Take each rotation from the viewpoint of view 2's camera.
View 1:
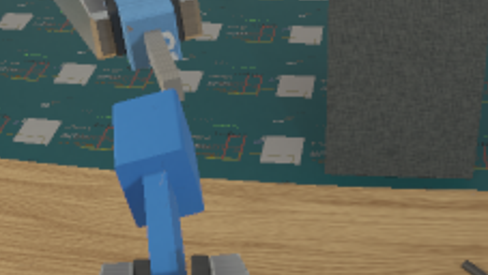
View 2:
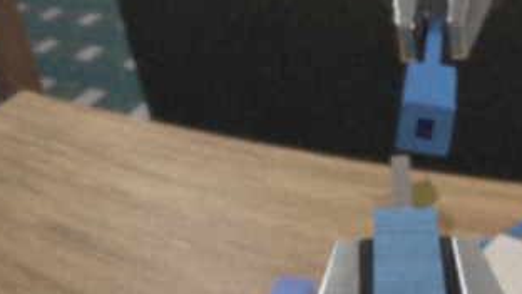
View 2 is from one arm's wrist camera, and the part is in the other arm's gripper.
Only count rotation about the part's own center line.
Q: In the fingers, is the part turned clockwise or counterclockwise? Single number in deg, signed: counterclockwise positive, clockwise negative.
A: -13
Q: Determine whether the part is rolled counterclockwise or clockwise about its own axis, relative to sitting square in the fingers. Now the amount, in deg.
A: Clockwise, 13°
